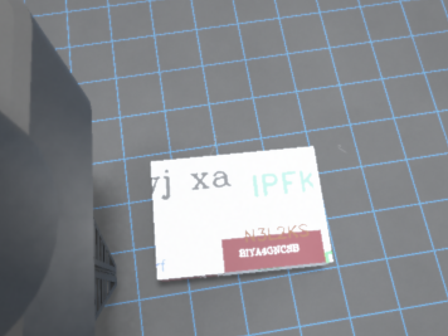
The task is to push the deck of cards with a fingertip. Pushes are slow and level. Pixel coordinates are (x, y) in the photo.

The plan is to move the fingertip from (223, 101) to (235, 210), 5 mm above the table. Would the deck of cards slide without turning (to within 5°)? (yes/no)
yes
